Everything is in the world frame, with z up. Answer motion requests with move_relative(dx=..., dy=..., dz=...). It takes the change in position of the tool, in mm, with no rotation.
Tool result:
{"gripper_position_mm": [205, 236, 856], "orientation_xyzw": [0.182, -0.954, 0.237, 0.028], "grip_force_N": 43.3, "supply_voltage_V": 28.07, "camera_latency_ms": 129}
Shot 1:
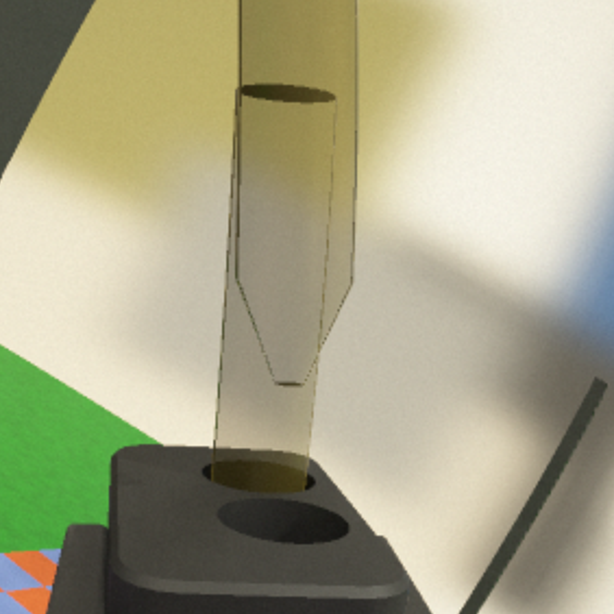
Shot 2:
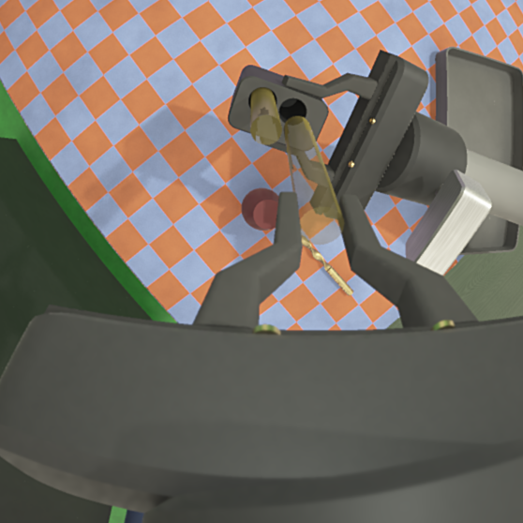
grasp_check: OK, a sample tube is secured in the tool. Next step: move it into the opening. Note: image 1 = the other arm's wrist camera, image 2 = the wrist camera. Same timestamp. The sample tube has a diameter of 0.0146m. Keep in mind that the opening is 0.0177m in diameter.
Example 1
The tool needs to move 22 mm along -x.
move_relative(dx=-22, dy=0, dz=0)
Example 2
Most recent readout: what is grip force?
43.3 N
